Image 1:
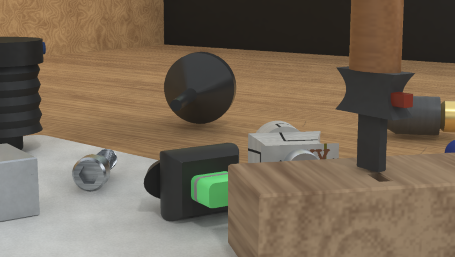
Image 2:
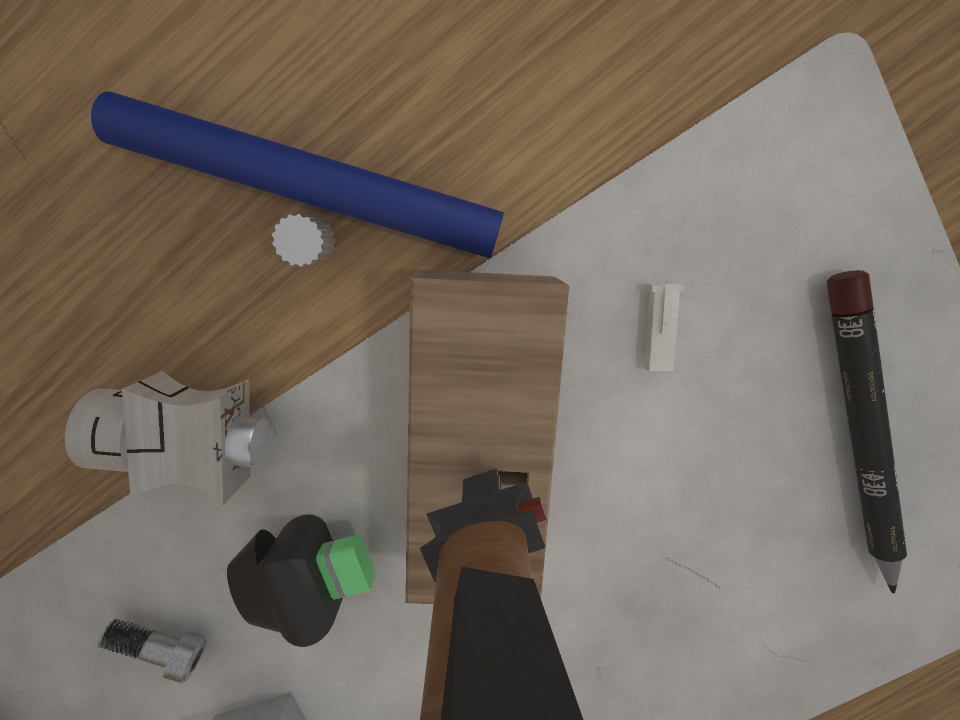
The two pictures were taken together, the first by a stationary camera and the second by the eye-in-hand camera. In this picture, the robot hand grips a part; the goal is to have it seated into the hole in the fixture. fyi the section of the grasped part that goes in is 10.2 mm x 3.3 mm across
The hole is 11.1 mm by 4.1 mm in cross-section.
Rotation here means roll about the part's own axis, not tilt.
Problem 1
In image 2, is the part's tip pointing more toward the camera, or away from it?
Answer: away

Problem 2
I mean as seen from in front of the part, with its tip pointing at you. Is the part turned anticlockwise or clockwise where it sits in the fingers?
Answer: clockwise

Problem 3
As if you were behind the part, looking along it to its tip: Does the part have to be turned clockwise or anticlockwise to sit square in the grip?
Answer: clockwise

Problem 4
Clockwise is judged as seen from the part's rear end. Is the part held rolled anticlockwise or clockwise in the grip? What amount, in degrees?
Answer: anticlockwise, 31°

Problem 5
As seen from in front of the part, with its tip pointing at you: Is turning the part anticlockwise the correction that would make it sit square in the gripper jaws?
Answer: yes
